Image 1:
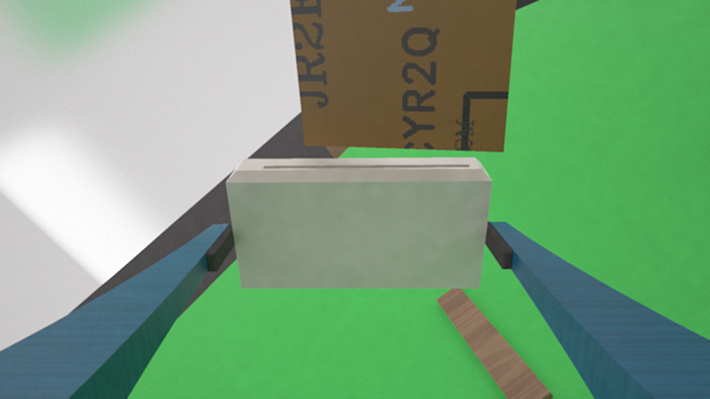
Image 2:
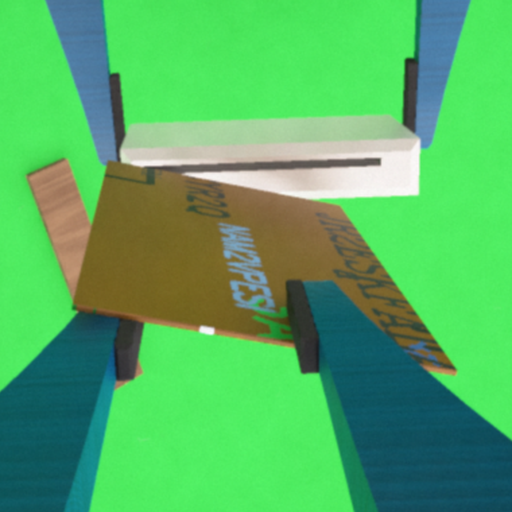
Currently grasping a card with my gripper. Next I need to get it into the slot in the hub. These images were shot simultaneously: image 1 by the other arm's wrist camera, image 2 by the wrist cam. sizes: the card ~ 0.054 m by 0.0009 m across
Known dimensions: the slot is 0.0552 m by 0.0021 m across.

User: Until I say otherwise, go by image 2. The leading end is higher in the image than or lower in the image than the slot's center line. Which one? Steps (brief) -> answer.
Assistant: Leading end at (225, 184), slot at (262, 166)
Gap along the axis ≈ 3.9 mm
Pushed straight in, it lands at (224, 180)
Its miss has a component of 13.9 px down in the image
Scale that way ≈ 4.23 px/mm
Offset = 13.9 / 4.23 = 3.3 mm
Answer: lower

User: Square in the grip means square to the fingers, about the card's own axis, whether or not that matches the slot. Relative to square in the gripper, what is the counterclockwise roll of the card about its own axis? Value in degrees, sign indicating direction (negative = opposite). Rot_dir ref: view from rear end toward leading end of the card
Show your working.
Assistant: Across its leading end, its midline runs from (113, 162) to (333, 205)
Square in the fingers, that would run from (112, 189) to (337, 179)
So it's rolled about 14° clockwise
Answer: -14

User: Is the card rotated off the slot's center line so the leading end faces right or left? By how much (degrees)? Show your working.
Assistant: Leading end at (225, 184)
50 mm back along its center line: (245, 255)
If it were straight, that would be at (234, 252)
The difference has a component of 10.9 px right
At about 5.75 px/mm, that's 10.9 / 5.75 = 1.9 mm
Its rear end leans asin(1.9 / 50) = 2° that way, so its leading end points left
Answer: left, 2 degrees

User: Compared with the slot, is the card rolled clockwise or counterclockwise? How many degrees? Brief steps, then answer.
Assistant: Across its leading end, its midline runs from (113, 162) to (333, 205)
Matched to the slot, that would run from (112, 189) to (337, 179)
So it's rolled about 14° clockwise
Answer: clockwise, 14 degrees

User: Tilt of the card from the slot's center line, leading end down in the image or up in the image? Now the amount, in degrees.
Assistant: up, 1 degree

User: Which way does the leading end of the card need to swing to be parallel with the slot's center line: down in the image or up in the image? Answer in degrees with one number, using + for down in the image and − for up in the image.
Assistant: 1

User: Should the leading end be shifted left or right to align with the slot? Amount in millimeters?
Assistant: right, 8.7 mm
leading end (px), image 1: (398, 148)
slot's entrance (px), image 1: (366, 166)
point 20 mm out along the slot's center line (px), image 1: (365, 91)
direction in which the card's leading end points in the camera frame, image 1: [0.05, 0.91, 0.41]
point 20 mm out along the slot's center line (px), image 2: (269, 186)
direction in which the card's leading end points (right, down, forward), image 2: [-0.08, -0.29, 0.95]
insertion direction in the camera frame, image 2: [-0.04, -0.28, 0.96]
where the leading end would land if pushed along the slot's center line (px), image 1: (398, 162)
